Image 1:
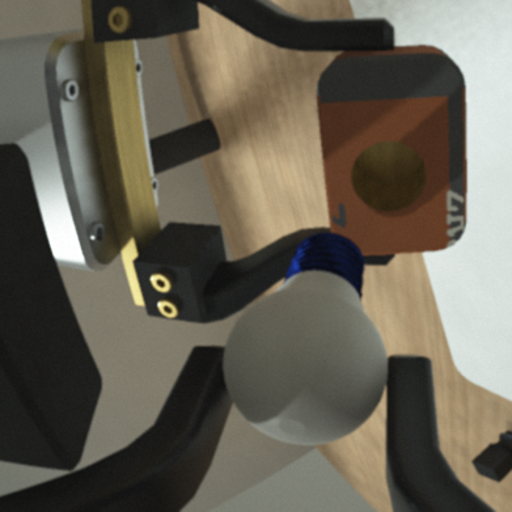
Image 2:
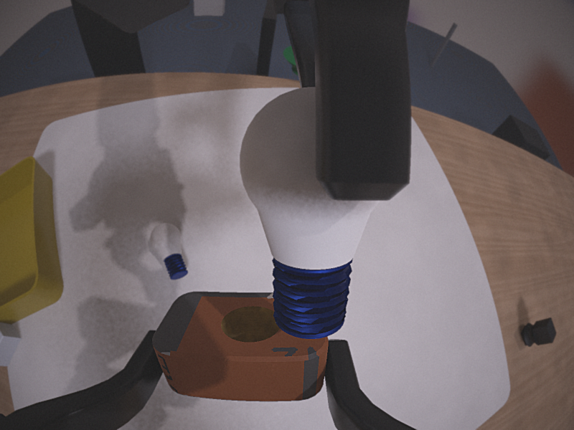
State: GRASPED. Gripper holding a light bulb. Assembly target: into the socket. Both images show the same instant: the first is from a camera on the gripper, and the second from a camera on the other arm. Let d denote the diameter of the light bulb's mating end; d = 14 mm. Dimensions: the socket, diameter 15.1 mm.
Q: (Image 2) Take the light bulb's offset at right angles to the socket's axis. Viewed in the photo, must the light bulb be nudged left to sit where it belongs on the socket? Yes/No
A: Yes
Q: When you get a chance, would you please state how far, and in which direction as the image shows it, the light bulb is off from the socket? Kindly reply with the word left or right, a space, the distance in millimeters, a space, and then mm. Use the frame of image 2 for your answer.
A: right 13 mm
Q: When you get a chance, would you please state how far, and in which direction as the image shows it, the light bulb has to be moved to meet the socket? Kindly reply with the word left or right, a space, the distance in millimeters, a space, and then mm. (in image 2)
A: left 13 mm
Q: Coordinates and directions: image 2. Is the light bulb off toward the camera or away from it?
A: toward
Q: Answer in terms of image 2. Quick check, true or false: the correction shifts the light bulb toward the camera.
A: False
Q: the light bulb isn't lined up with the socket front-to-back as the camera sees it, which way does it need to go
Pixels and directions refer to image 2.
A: back, away from the camera
